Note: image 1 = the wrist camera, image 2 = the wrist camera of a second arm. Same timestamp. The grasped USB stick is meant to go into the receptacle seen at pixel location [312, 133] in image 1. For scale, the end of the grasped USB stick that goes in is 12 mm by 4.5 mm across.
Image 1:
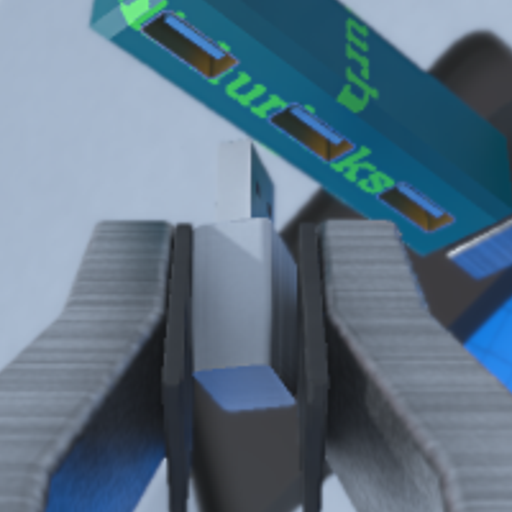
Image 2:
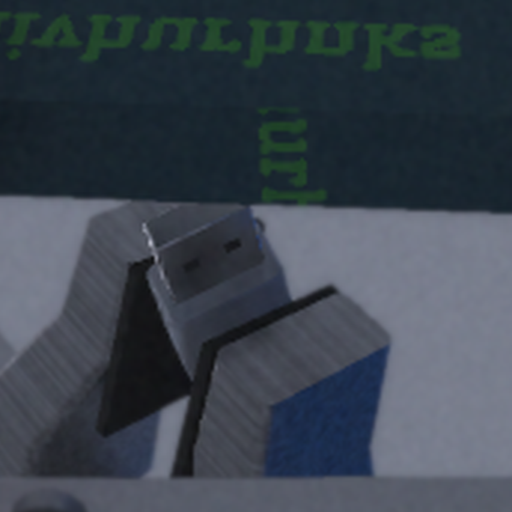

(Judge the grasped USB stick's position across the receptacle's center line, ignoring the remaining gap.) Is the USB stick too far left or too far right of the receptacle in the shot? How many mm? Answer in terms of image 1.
Left, 8.7 mm
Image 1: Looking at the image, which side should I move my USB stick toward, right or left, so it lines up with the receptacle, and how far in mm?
Right, 8.7 mm
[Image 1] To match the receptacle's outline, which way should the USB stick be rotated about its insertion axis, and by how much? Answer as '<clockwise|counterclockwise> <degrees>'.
counterclockwise 28.6
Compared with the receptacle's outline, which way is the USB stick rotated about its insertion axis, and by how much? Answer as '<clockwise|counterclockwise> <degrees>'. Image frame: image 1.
clockwise 28.6
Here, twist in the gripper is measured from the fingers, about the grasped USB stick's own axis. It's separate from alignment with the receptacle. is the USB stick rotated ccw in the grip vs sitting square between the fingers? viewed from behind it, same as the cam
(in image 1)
yes
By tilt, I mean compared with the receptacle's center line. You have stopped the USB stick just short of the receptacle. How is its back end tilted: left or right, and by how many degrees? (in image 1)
Right, 2.0°
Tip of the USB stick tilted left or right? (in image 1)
Left
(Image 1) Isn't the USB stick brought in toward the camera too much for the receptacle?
Yes
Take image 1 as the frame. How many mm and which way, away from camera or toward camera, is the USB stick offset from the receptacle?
8.2 mm toward the camera.
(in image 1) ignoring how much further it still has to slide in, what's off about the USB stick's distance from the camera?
it's too close
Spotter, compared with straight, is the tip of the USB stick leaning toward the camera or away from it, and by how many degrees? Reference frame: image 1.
Toward the camera, 7.4°
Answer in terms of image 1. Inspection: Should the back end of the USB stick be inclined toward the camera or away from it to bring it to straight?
The back end should be inclined 7.4° toward the camera.
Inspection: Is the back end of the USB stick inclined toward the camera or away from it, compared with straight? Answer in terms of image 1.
The back end is inclined 7.4° away from the camera.
